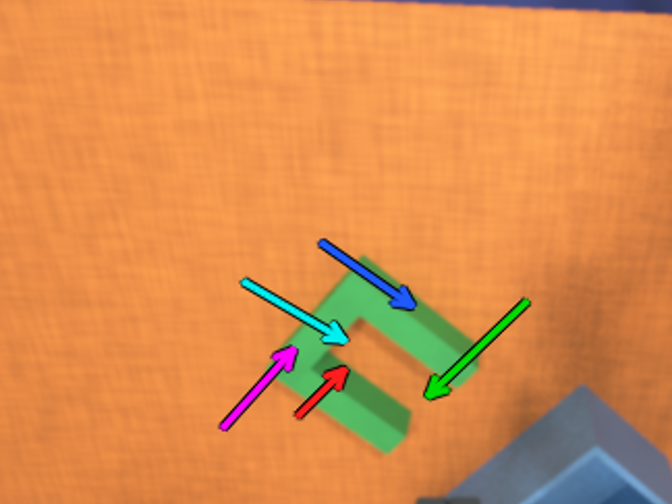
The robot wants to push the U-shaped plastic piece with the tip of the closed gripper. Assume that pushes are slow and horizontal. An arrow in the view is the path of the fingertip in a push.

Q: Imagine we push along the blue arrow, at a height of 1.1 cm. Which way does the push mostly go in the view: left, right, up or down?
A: right

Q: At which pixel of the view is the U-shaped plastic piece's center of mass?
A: [365, 350]

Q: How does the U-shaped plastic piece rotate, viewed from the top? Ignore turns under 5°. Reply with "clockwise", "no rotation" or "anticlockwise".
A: clockwise
